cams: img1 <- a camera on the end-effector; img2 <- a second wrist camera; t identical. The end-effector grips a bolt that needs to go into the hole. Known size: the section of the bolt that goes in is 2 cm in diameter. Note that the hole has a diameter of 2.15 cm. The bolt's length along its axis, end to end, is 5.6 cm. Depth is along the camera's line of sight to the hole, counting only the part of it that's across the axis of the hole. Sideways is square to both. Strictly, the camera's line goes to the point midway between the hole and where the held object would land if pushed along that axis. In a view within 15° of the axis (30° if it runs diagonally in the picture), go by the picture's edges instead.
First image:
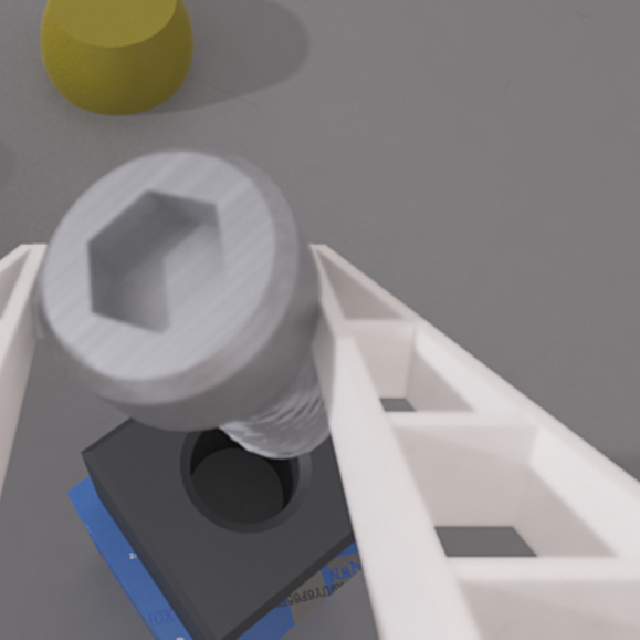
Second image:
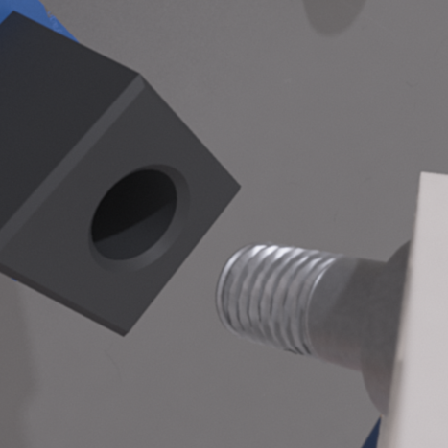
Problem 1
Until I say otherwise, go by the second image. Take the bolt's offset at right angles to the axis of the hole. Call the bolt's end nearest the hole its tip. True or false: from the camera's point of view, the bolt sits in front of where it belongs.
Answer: False
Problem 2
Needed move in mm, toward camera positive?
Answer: 5.2 mm
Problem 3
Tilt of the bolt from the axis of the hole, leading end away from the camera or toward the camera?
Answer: away
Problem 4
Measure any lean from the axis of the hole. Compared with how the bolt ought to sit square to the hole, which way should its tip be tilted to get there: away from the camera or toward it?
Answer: Toward it
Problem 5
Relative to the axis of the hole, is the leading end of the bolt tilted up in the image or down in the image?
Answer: down
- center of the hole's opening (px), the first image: (245, 464)
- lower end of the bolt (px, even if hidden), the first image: (283, 400)
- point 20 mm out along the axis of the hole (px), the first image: (254, 436)
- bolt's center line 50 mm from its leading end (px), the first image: (172, 278)
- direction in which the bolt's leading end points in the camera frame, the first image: [0.36, 0.44, 0.82]
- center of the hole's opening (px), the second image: (142, 219)
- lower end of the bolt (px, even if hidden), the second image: (252, 289)
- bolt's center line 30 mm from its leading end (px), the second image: (365, 314)
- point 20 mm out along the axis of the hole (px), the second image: (206, 260)
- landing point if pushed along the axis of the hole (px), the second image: (156, 228)
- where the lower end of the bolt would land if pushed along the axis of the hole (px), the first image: (265, 447)
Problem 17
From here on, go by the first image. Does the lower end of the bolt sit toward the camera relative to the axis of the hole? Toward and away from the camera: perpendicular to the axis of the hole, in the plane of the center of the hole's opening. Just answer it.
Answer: no
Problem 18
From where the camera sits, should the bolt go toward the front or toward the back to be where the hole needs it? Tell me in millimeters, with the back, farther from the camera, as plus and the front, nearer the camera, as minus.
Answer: -4.6 mm
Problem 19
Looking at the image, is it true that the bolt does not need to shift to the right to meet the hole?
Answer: Yes
